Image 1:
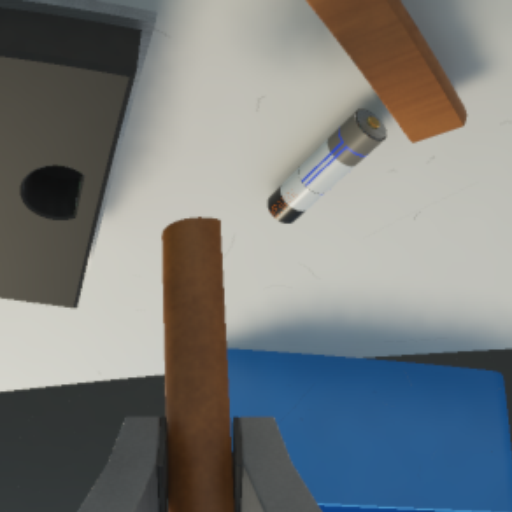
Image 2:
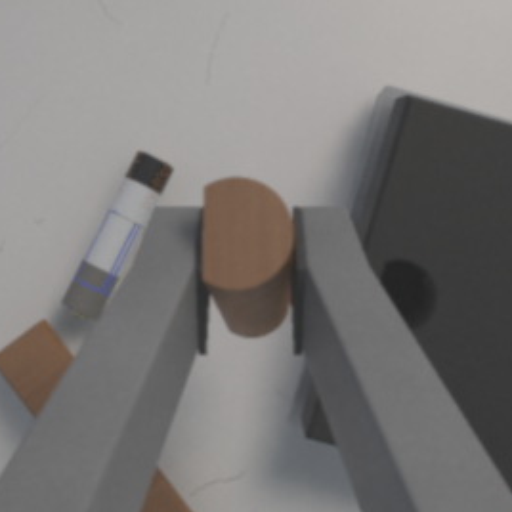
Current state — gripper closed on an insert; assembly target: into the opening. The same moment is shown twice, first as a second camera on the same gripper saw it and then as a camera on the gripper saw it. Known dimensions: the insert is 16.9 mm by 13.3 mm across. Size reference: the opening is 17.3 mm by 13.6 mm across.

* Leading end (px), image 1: x=198, y=234
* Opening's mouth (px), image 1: x=57, y=193
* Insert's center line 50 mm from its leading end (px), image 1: x=206, y=447
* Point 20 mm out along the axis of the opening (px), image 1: x=46, y=252
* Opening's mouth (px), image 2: x=397, y=298
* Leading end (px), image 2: x=251, y=299
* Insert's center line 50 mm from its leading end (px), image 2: x=241, y=257
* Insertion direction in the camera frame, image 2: [0.00, -0.14, 0.99]
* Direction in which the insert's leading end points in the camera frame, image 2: [0.04, 0.17, 0.99]
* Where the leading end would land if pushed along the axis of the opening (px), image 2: x=251, y=290
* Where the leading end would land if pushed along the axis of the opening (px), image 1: x=198, y=195

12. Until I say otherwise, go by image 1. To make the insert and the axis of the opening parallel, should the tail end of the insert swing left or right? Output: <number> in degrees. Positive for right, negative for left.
-4

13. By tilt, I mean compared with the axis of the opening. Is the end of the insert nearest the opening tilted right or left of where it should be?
left

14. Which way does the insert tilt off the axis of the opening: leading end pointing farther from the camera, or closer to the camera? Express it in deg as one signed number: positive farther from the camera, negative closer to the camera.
-17

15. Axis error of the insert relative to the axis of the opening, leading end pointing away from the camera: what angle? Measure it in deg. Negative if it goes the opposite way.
-17

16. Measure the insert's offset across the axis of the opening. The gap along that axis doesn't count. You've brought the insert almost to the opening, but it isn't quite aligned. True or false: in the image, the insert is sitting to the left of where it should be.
False

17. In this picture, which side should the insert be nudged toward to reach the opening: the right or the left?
It should be nudged toward the left.

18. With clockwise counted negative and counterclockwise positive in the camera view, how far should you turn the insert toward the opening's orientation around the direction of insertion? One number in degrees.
-16°

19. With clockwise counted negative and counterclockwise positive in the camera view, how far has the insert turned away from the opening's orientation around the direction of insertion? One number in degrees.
+16°

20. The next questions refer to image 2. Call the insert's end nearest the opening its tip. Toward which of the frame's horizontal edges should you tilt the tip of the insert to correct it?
Toward the top edge

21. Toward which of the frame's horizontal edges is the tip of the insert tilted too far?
Toward the bottom edge

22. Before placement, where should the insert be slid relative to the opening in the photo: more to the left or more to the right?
It should be slid more to the right.

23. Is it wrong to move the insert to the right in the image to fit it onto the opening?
No

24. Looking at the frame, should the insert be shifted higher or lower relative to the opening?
Lower
